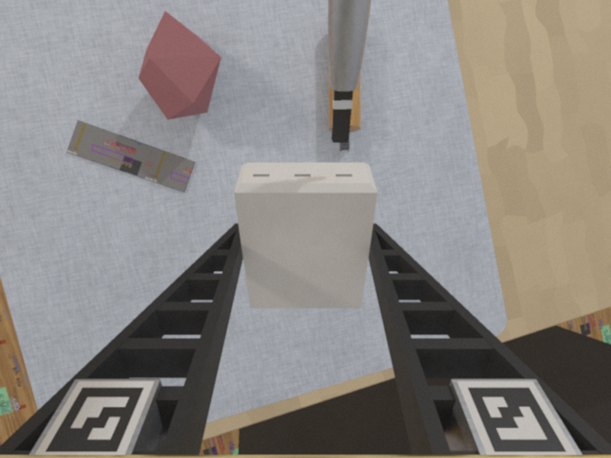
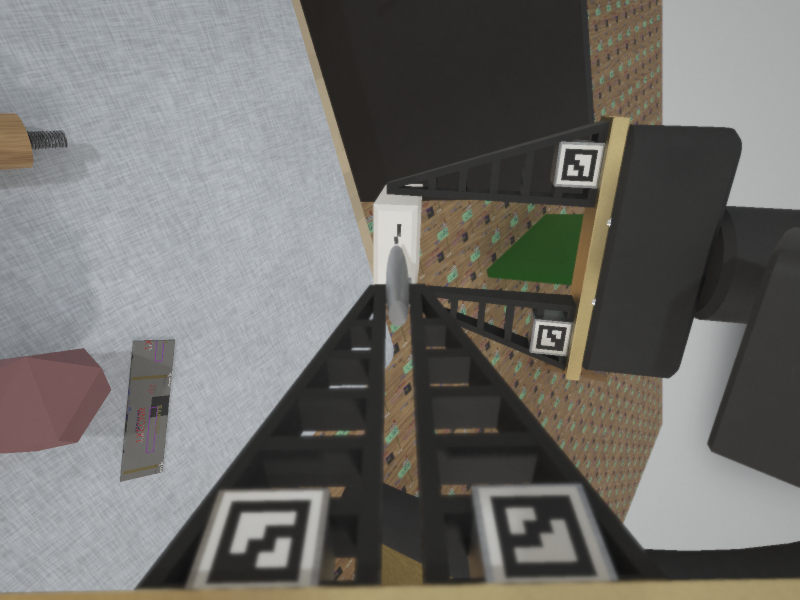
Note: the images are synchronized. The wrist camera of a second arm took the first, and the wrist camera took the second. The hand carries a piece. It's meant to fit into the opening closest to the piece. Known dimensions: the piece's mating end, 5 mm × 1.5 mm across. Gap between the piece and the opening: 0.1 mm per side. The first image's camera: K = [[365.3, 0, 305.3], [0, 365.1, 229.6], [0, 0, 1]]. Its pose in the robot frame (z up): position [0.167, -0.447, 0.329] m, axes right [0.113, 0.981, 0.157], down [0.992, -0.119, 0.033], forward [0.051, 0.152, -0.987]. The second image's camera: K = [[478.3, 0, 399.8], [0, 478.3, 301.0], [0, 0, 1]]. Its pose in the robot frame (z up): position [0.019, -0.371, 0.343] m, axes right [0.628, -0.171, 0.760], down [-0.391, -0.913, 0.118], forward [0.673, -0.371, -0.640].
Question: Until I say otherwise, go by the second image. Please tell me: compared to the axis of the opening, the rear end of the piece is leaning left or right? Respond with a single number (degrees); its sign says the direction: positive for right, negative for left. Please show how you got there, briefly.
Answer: Tip at (396, 242)
50 mm back along its center line: (397, 292)
If it were straight, that would be at (381, 291)
The difference has a component of 15.8 px right
At about 3.57 px/mm, that's 15.8 / 3.57 = 4.4 mm
Its rear end leans asin(4.4 / 50) = 5° that way, so its tip points left
=> 5

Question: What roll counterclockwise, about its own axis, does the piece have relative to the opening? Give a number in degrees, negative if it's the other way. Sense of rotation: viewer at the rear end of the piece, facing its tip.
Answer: 2
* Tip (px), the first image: (339, 141)
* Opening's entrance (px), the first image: (344, 175)
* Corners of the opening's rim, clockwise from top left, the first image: (335, 173), (352, 173), (352, 176), (335, 176)
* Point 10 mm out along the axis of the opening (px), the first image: (346, 145)
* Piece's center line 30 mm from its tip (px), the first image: (347, 28)
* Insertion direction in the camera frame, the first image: [0.00, 0.79, 0.61]
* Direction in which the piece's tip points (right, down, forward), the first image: [0.00, 0.73, 0.68]
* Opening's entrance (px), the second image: (399, 230)
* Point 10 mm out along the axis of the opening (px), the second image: (396, 236)
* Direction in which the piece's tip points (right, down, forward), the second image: [-0.02, -0.39, 0.92]
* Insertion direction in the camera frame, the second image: [0.08, -0.39, 0.92]
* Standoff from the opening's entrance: 11.1 mm
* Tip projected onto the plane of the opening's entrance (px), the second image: (398, 234)
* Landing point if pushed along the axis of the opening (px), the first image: (337, 175)
